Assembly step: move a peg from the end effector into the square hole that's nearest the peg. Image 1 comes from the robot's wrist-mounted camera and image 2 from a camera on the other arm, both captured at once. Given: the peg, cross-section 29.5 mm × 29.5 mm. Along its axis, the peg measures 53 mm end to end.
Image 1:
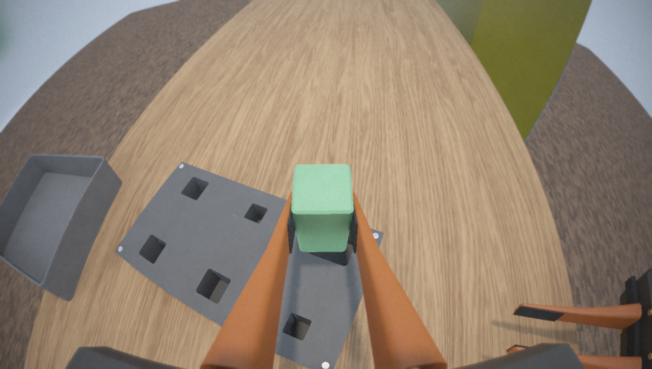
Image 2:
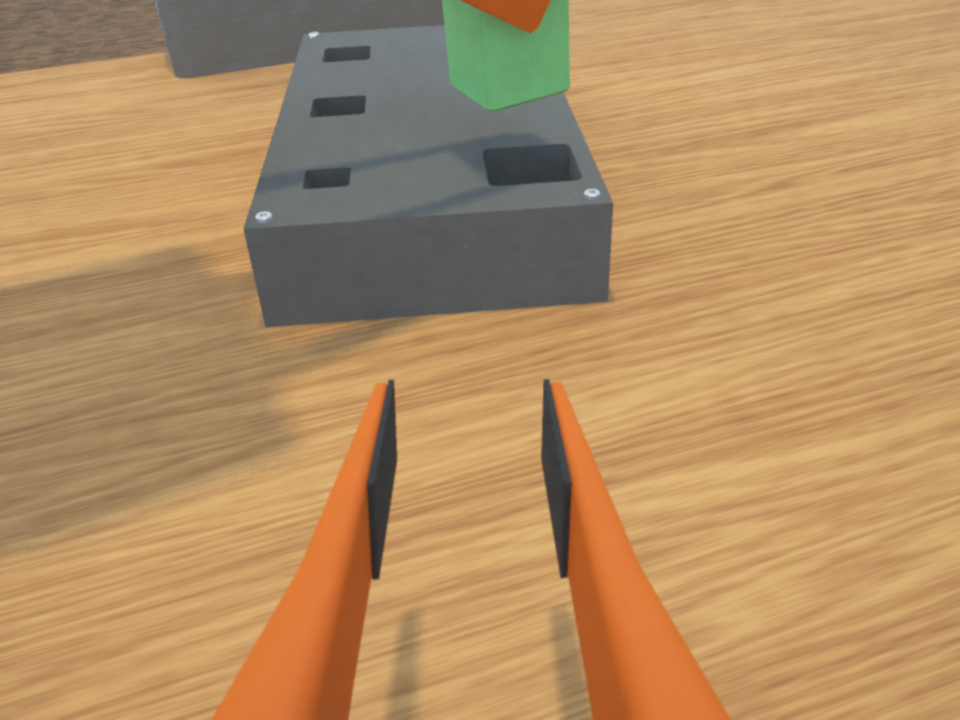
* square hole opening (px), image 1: (334, 242)
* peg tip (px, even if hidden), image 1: (322, 231)
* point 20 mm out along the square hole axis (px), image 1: (334, 229)
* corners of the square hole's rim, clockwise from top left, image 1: (323, 219), (360, 232), (346, 267), (307, 252)
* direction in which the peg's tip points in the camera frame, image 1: [-0.01, 0.56, 0.83]
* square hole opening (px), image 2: (530, 163)
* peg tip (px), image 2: (509, 88)
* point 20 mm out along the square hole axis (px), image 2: (530, 104)
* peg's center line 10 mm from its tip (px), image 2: (507, 57)
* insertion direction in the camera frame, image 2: [0.04, 0.81, 0.59]
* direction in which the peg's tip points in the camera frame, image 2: [0.08, 0.78, 0.62]
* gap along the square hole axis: 23 mm
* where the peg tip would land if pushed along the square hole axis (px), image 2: (511, 157)
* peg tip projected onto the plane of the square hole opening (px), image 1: (323, 246)
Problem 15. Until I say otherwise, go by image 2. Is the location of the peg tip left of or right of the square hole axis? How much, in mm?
6 mm left
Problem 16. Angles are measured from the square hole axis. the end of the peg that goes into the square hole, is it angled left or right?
right
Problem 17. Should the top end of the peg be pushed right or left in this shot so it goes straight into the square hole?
Right.
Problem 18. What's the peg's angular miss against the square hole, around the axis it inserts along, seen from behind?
23 degrees counterclockwise
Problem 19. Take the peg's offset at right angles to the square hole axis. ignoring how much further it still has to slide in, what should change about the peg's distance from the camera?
make it closer
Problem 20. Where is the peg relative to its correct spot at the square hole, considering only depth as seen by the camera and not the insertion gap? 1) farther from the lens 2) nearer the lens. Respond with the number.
1
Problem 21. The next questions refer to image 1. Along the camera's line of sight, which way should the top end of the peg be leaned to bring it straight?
Away from the camera
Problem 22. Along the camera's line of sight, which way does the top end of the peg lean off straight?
Toward the camera
